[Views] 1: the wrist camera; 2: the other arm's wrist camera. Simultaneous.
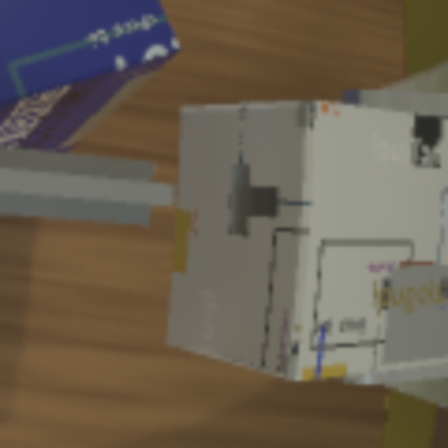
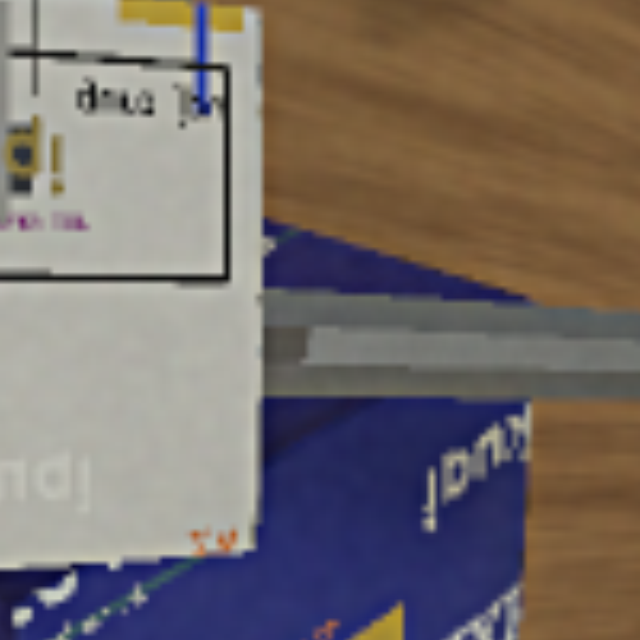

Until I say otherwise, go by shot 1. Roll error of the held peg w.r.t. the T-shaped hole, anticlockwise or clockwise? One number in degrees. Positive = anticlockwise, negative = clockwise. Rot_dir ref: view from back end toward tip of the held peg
0
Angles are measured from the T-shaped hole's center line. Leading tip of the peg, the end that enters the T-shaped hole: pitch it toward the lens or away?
Away
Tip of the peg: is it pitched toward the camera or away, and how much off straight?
Toward, 7°
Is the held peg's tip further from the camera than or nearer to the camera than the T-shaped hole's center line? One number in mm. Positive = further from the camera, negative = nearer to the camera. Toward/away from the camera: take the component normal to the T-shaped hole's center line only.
7
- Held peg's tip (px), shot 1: [158, 194]
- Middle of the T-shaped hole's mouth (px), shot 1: [253, 200]
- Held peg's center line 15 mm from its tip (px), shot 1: [64, 185]
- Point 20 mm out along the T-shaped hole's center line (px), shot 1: [144, 195]
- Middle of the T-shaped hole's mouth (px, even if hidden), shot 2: [189, 345]
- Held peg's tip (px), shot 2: [273, 343]
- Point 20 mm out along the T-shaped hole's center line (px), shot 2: [400, 343]
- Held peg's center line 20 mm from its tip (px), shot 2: [441, 349]
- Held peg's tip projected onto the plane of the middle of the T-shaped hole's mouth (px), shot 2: [143, 344]
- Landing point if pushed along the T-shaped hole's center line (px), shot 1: [222, 197]
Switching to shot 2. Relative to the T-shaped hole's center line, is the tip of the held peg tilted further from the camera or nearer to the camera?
Nearer
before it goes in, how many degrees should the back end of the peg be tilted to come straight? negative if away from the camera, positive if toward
+7°
